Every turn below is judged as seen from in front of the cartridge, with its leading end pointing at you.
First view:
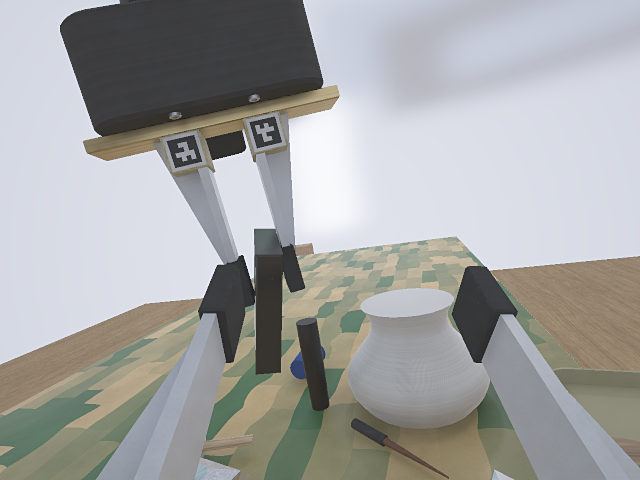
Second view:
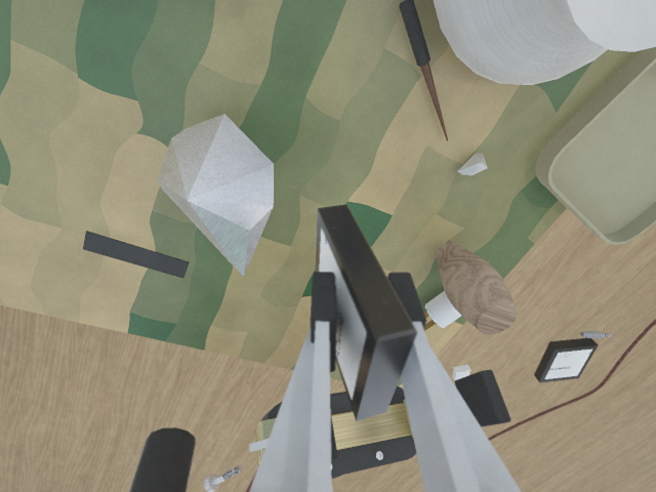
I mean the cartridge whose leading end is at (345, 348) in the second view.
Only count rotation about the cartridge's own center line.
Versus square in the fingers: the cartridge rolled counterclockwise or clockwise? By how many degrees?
Clockwise, 16 deg
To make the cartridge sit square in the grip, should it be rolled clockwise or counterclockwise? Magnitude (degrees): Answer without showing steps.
Counterclockwise, 16 deg
